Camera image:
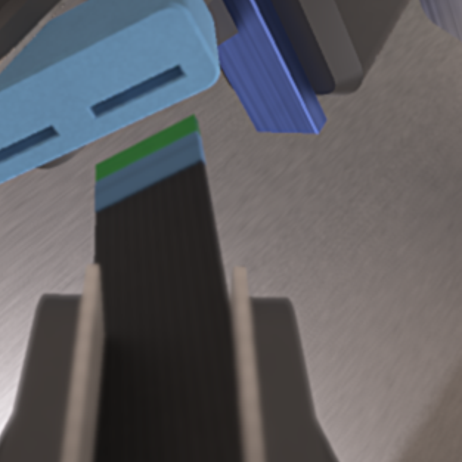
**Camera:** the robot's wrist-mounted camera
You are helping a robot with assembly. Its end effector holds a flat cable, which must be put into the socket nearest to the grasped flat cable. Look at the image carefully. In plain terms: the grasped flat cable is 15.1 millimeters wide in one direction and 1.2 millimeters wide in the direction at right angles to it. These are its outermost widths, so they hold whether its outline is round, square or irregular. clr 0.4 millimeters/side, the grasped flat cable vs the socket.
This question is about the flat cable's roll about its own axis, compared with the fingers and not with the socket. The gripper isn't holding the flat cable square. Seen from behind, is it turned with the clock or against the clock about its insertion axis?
It's turned against the clock.
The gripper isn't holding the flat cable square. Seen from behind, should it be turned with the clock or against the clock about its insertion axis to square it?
It should be turned with the clock.
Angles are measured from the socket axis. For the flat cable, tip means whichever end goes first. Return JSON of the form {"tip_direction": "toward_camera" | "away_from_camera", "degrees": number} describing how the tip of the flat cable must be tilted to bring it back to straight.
{"tip_direction": "toward_camera", "degrees": 2}
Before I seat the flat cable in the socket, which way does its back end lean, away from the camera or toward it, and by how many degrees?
Toward the camera, by 2 degrees.
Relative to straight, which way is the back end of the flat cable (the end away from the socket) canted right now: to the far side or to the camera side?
Camera side
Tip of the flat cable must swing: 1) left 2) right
2
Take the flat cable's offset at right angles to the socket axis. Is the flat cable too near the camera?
Yes
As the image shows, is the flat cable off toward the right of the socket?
Yes
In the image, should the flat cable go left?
Yes
